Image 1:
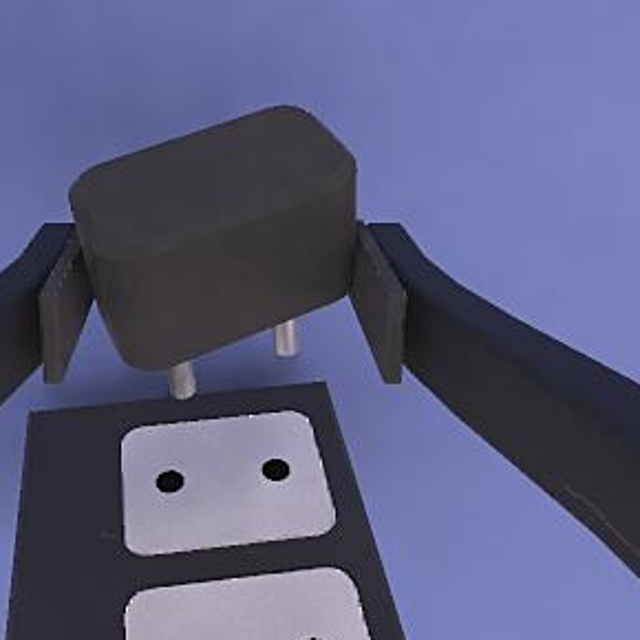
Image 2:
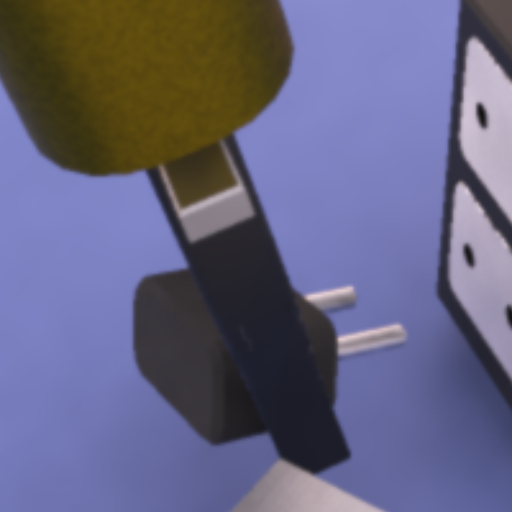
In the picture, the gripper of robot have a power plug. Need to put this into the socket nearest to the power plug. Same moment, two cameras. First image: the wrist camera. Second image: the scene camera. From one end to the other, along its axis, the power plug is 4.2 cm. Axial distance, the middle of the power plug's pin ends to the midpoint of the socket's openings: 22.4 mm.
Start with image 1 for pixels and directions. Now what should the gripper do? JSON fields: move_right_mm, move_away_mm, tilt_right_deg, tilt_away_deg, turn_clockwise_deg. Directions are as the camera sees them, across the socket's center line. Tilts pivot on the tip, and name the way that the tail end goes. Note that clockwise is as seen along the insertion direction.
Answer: {"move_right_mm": -2.9, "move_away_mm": -3.1, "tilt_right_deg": 3, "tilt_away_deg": 9, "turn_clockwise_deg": 17}
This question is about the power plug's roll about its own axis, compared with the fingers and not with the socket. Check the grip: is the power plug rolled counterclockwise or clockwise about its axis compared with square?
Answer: Counterclockwise
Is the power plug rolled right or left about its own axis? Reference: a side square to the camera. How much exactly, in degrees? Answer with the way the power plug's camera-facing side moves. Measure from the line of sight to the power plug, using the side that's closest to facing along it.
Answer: 19° right
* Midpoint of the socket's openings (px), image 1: (223, 475)
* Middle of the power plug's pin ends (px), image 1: (235, 368)
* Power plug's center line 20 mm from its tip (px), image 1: (225, 285)
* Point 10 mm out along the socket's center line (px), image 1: (221, 435)
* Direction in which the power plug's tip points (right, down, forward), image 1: [0.09, 0.74, 0.67]
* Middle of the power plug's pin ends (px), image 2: (377, 315)
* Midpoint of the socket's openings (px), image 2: (489, 286)
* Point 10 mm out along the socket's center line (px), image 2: (443, 299)
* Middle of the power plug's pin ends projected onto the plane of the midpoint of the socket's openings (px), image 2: (481, 286)
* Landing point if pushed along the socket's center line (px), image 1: (238, 461)
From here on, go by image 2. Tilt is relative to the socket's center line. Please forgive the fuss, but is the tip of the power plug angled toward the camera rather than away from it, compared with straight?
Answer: No
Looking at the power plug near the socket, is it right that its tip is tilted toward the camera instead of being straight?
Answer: No
